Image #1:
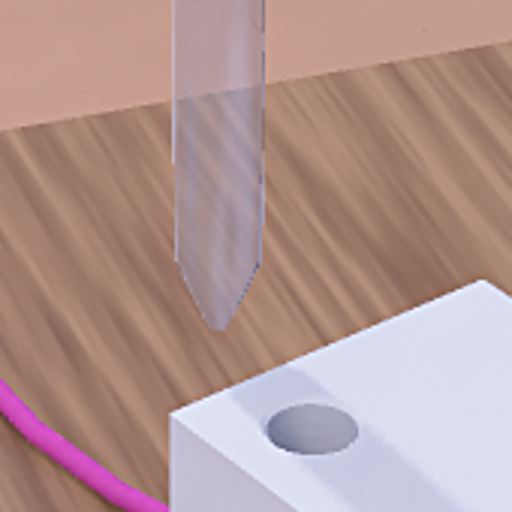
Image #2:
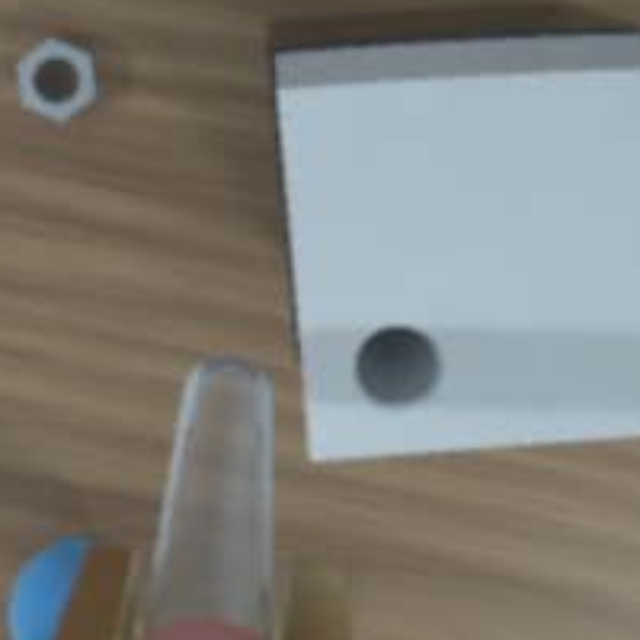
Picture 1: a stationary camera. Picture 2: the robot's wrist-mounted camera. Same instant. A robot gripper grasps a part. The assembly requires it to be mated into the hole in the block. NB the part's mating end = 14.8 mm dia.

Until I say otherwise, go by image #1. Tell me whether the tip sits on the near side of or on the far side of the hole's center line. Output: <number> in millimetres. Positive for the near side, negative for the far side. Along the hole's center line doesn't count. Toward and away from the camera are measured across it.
-25
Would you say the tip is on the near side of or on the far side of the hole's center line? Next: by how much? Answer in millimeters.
far side, 25 mm
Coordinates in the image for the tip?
(218, 324)
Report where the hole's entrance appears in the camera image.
(312, 424)
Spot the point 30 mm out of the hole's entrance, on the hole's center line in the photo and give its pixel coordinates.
(315, 269)
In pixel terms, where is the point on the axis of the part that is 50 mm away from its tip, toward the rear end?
(219, 62)
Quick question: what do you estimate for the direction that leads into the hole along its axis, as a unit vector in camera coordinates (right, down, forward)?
[0.00, 0.76, 0.65]
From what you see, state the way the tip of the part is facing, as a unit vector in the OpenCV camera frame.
[0.00, 0.76, 0.65]
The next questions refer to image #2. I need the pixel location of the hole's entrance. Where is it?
(397, 368)
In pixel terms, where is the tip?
(229, 371)
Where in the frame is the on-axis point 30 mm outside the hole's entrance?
(414, 433)
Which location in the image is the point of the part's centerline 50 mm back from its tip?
(219, 493)
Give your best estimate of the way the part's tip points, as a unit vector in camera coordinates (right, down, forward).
[0.03, -0.44, 0.90]
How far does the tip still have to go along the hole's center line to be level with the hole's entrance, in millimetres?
3 mm
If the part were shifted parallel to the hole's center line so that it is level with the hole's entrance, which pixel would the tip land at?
(230, 365)
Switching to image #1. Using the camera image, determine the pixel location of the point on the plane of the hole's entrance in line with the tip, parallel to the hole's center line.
(218, 340)
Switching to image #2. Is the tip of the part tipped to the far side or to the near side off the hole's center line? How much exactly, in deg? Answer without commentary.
far side, 0.3°
